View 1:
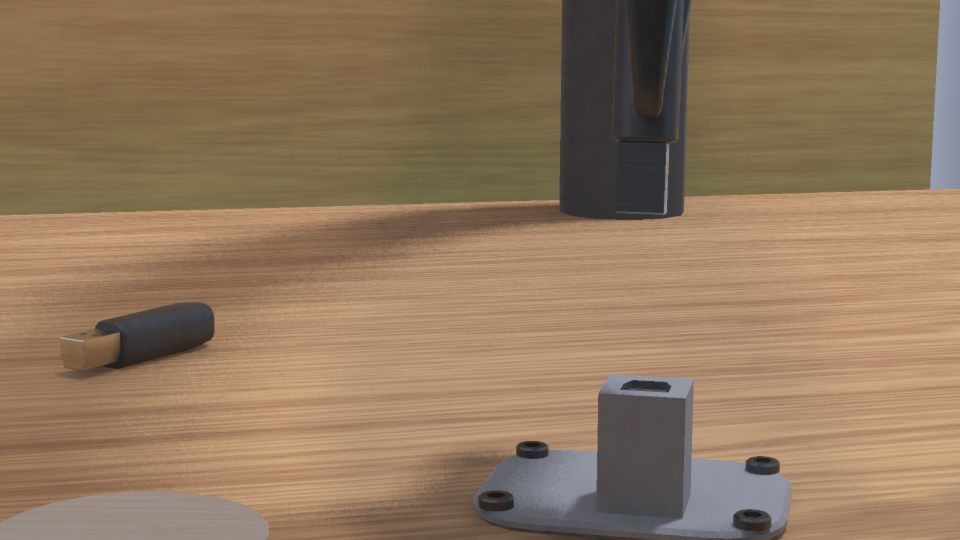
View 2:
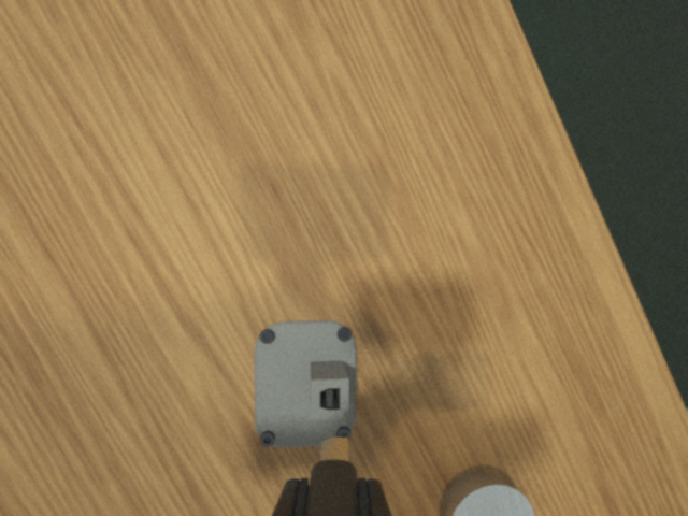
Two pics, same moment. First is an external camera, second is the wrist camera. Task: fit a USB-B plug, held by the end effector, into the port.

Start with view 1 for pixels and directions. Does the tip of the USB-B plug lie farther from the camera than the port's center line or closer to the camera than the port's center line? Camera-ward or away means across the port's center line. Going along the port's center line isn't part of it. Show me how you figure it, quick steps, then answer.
View 1: leading end at x=642, y=213, port at x=646, y=386
View 2: leading end at x=334, y=450, port at x=330, y=399
Let g be the gap along the axis, d the offset away from view 1's camera, and s the offset to the right in view 1
s ≈ -1.4 mm
In view 1 it looks 28.9 mm out along the axis: 0.97 g + 0.24 d = 28.9
In view 2 it looks -1.2 mm across the axis (right is positive): -1.0 d + 0.05 s = -1.2
Solving: g = 29.5 mm, d = 1.1 mm
So: Farther
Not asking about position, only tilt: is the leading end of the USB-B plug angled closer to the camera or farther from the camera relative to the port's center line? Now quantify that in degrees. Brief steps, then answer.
If it were straight, the USB-B plug would be seen about 82° from end-on
It's seen about 89° from end-on
Its back end leans 89 - 82 = 7° farther from the camera, so its leading end points closer to the camera
So: 7 deg closer
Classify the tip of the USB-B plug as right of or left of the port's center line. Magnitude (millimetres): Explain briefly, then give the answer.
Leading end at x=642, y=213, port at x=646, y=386
Gap along the axis ≈ 29.5 mm
Pushed straight in, it lands at x=638, y=384
Its miss has a component of 8.4 px left
Scale that way ≈ 5.89 px/mm
Offset = 8.4 / 5.89 = 1.4 mm
So: 1.4 mm left
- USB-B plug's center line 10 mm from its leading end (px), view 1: x=644, y=153
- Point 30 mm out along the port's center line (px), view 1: x=651, y=211
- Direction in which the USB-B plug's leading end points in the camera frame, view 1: [-0.03, 1.00, 0.06]
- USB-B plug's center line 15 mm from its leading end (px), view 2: x=333, y=488
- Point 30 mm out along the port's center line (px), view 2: x=338, y=446
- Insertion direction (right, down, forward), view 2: [-0.12, -0.03, 0.99]
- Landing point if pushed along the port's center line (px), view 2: x=327, y=403
